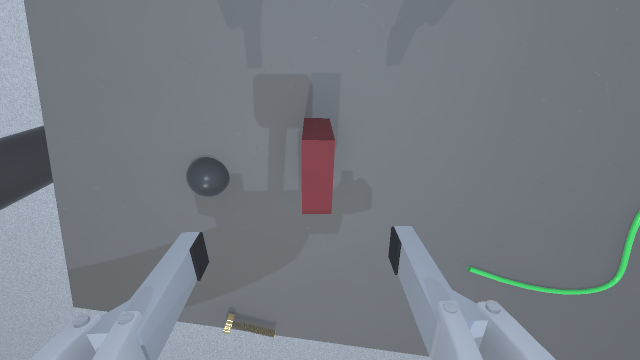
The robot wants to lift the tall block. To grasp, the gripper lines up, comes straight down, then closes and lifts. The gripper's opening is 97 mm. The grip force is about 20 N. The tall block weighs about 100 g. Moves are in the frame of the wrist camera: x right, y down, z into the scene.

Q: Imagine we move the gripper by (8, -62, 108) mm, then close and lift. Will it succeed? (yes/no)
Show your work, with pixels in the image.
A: Open fingertips: (262, 150) and (369, 147)
Their height above the table: 30 mm
Way in: clear.
The fingers overlap it by 43 mm from their tips.
Width at the pads: 25 mm
Once gripped, the pads press on it head-on.
Weight: about 100 g
Center of mass: (316, 162), 10 mm horizontally from the middle of where it's gripped
The pads can hold that.
Answer: yes

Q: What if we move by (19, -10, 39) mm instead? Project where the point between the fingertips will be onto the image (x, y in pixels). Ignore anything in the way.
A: (331, 216)

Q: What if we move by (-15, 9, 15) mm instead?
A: (273, 253)

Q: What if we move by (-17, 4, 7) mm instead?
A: (267, 248)

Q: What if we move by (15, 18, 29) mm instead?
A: (325, 262)
